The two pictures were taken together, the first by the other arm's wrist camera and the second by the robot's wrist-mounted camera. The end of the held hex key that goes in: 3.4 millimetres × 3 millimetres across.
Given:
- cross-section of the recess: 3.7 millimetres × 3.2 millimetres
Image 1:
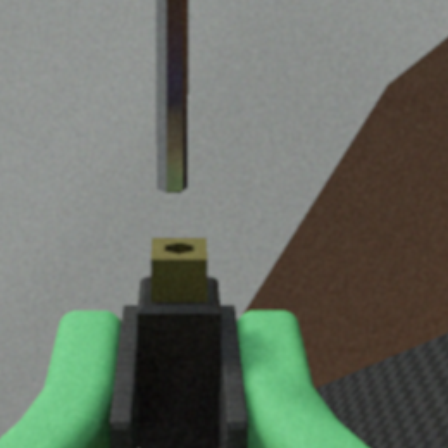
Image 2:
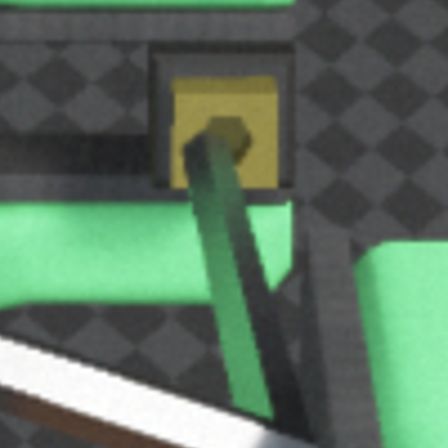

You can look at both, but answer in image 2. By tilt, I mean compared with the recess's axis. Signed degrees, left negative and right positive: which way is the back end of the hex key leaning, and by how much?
+2°
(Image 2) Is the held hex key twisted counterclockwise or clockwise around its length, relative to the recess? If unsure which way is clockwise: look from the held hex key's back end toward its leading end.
Clockwise
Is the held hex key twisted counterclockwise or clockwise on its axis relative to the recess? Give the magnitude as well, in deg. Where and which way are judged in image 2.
20 degrees clockwise
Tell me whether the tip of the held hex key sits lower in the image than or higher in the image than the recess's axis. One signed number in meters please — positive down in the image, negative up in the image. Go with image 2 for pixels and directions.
-0.0007
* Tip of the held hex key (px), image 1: [172, 190]
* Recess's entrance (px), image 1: [179, 248]
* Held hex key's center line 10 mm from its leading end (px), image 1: [172, 97]
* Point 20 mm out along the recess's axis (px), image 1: [179, 69]
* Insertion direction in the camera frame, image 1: [0.00, 0.94, 0.35]
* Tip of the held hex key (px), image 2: [206, 155]
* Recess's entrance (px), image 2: [225, 140]
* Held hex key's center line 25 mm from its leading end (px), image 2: [233, 267]
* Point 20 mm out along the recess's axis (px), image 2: [237, 220]
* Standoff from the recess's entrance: 0.0072 m
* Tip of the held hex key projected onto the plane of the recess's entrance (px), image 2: [203, 129]
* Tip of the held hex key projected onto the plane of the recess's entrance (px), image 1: [172, 252]
